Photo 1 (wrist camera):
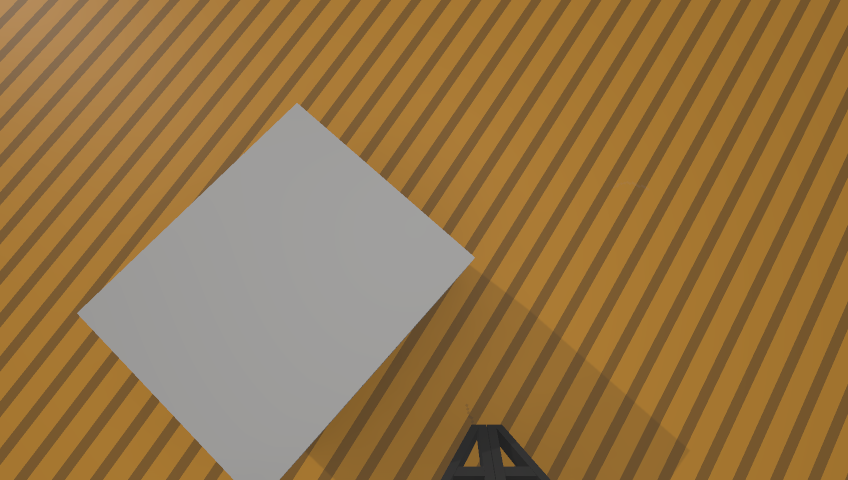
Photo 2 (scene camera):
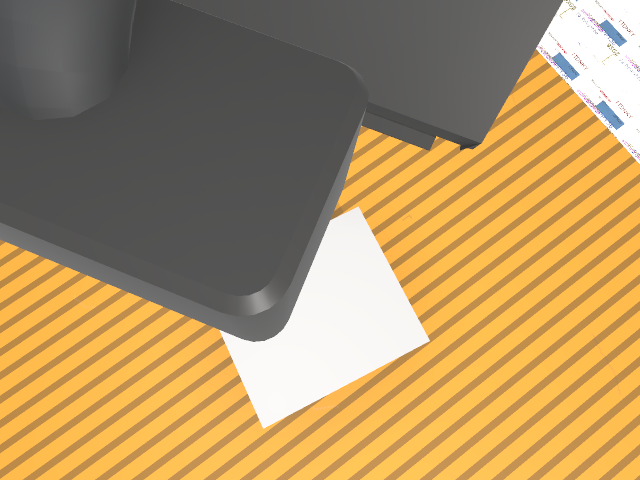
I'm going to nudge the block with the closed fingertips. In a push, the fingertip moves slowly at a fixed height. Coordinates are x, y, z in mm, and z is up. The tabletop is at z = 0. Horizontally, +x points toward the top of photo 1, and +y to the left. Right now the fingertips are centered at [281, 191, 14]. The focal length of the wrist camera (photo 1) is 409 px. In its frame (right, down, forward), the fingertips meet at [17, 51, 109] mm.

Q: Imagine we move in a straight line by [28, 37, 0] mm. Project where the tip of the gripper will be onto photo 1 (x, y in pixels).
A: [351, 324]

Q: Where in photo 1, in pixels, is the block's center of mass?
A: [301, 290]

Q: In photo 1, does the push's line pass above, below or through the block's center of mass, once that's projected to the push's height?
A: Through it

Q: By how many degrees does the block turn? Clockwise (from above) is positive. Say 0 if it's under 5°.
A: 0

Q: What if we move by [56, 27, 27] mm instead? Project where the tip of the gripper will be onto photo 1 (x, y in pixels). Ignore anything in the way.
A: [377, 197]

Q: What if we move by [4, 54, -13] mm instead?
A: [298, 404]

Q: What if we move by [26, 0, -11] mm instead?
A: [477, 328]
